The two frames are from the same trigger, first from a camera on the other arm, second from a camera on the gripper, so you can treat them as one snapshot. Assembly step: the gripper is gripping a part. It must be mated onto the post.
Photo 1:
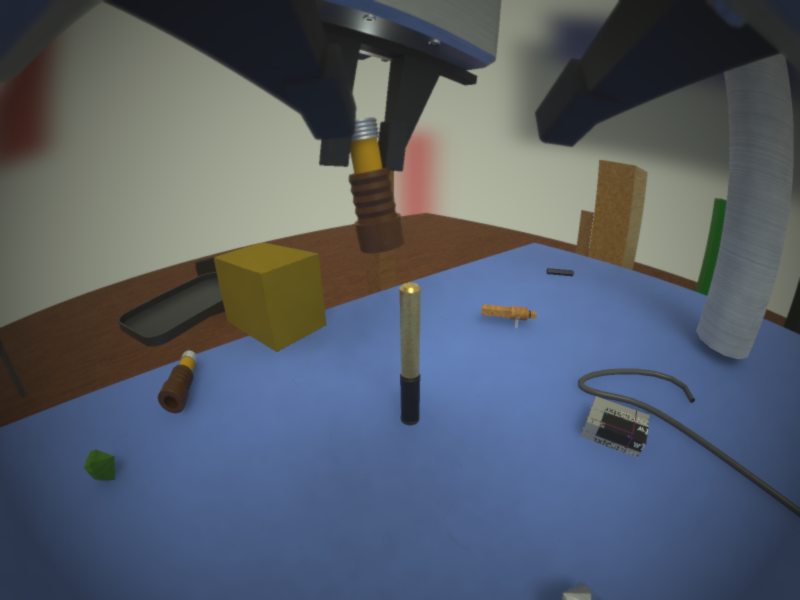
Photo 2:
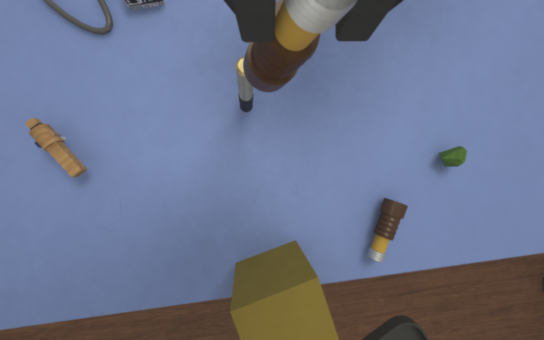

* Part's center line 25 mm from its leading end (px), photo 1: (373, 196)
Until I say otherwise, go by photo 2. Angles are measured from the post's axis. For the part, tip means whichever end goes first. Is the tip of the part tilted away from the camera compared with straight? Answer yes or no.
yes
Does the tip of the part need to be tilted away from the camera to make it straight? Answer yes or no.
no
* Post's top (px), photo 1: (410, 285)
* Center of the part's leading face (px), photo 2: (266, 67)
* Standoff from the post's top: 21.0 mm
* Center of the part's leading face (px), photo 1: (382, 245)
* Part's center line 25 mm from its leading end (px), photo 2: (282, 45)
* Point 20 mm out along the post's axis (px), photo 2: (244, 48)
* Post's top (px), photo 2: (245, 65)
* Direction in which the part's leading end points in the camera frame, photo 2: [-0.26, -0.10, 0.96]
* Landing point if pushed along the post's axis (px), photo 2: (263, 82)
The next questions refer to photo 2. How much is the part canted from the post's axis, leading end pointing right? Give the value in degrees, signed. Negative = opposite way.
-9
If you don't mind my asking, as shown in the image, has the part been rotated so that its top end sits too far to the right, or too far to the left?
Its top end sits 9° too far to the right.
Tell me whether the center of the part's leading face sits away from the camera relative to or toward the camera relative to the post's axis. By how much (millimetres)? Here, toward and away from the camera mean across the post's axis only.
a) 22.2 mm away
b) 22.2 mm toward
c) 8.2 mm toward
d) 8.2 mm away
c
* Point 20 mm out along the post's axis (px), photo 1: (410, 247)
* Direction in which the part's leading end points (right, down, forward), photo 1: [0.15, 0.88, 0.45]
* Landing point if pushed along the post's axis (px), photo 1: (383, 284)
